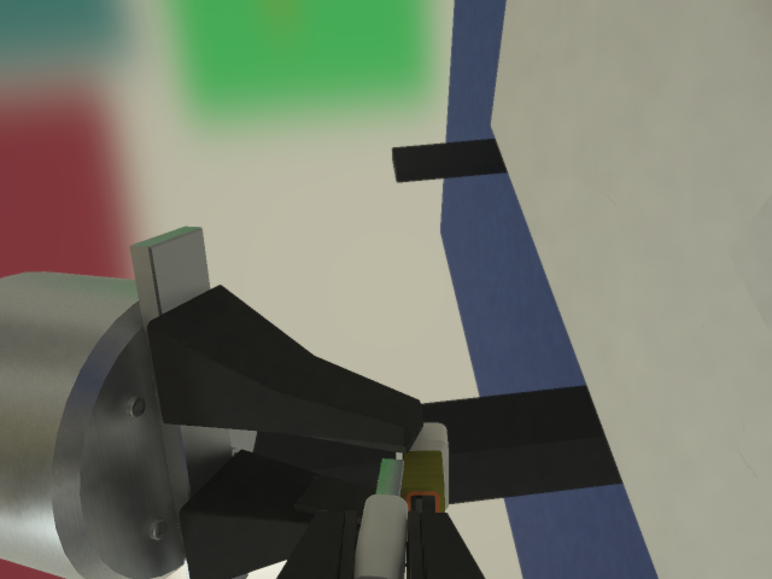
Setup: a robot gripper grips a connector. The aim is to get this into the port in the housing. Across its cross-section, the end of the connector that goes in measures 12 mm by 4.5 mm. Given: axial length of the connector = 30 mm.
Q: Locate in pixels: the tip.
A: x=392, y=483
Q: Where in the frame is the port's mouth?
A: x=423, y=520
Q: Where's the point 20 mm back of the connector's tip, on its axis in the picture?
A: x=381, y=558
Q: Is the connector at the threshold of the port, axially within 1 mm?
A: Yes
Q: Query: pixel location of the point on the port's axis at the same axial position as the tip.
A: x=423, y=523
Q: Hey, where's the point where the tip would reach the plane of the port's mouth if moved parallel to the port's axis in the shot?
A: x=392, y=481
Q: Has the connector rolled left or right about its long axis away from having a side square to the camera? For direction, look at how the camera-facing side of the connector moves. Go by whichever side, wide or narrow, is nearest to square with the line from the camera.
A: Left
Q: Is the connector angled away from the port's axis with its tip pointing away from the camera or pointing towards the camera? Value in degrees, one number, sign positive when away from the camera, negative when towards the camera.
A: -1
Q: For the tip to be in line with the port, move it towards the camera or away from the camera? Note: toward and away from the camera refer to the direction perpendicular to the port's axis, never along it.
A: Away
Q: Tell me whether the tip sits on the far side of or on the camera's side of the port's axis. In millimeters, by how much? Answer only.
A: Camera's side, 9.3 mm
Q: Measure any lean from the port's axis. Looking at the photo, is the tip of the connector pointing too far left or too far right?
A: It's pointing too far right.
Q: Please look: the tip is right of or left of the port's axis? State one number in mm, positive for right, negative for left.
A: -6.4
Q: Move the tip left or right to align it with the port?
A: Right
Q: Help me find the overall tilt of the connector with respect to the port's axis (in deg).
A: 4°
